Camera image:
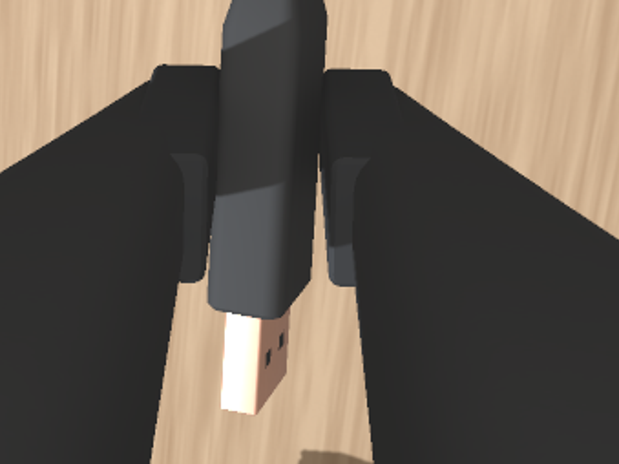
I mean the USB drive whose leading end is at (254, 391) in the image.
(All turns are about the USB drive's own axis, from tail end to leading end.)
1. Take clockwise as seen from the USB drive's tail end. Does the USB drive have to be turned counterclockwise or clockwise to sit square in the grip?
counterclockwise

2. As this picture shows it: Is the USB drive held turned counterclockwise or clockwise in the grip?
clockwise

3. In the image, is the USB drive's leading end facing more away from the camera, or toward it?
away

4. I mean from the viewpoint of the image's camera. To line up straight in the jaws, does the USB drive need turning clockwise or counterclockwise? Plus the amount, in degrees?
counterclockwise, 17°

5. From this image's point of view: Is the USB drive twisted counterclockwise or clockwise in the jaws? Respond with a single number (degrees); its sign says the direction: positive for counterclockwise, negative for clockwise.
-17
